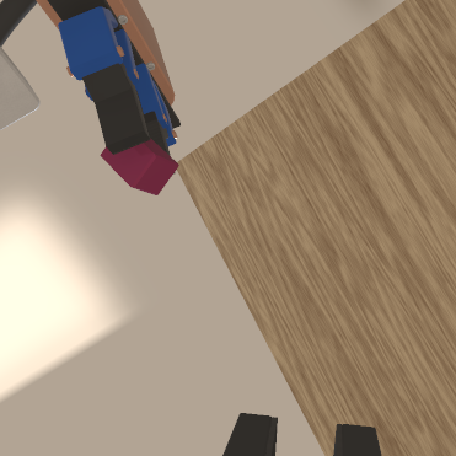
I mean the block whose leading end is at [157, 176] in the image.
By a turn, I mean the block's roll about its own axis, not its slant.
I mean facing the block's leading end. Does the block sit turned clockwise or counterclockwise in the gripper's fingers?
counterclockwise
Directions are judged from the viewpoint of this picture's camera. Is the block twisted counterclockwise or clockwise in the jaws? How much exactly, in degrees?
counterclockwise, 20°
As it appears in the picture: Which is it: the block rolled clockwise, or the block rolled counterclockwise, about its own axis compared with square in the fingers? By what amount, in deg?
counterclockwise, 20°
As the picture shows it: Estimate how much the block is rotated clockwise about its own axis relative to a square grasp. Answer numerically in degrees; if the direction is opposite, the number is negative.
-20
